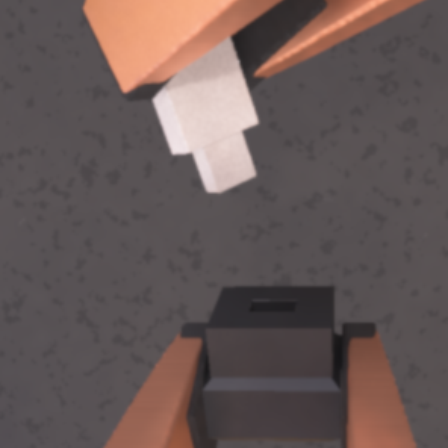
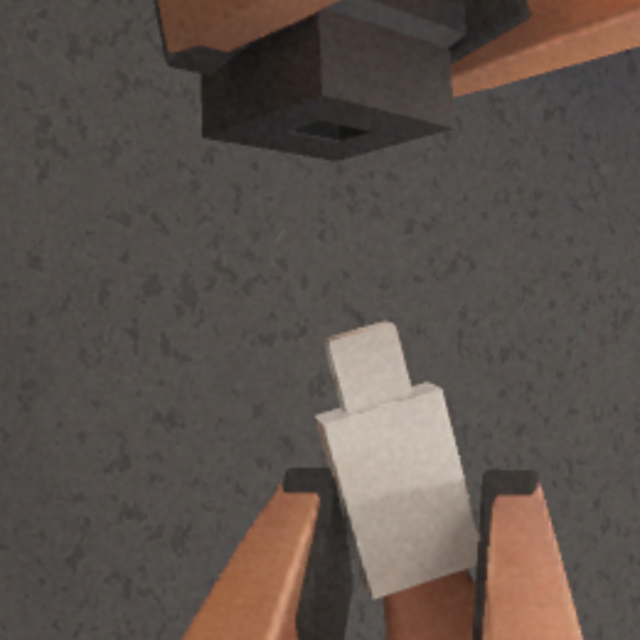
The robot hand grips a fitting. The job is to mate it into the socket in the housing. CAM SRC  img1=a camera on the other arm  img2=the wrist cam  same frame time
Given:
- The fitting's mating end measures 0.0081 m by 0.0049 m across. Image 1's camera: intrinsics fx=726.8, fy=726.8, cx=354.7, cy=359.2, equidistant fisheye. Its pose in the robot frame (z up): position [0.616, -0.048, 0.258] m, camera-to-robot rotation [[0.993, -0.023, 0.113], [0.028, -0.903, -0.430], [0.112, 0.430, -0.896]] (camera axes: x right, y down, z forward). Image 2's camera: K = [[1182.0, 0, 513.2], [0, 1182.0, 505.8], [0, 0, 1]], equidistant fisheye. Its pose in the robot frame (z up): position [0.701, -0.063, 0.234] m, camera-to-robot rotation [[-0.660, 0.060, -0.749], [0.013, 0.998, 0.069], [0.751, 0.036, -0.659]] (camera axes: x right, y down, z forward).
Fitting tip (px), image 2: [358, 331]
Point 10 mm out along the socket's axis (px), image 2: [335, 217]
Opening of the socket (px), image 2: [330, 132]
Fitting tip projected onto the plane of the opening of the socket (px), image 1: [239, 297]
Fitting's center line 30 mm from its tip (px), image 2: [420, 565]
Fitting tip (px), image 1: [231, 183]
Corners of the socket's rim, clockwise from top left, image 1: [252, 300], [296, 300], [294, 311], [249, 311]
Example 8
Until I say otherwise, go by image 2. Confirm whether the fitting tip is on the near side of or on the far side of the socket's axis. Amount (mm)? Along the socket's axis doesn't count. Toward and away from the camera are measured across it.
Far side, 8 mm
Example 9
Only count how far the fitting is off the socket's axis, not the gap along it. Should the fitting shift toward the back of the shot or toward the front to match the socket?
Toward the front
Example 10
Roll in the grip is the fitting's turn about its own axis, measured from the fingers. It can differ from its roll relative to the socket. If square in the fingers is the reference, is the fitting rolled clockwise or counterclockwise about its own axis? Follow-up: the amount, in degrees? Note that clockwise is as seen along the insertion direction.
Clockwise, 19°
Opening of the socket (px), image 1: [273, 305]
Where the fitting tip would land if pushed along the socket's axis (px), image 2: [346, 147]
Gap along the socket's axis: 22 mm
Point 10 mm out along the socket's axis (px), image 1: [270, 255]
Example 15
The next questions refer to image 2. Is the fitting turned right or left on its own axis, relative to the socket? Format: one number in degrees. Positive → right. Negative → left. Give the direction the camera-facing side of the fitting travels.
-39
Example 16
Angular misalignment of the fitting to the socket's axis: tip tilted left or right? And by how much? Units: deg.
Left, 11°
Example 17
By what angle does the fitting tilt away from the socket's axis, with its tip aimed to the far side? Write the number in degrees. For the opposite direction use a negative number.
-12
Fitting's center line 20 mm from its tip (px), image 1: [195, 79]
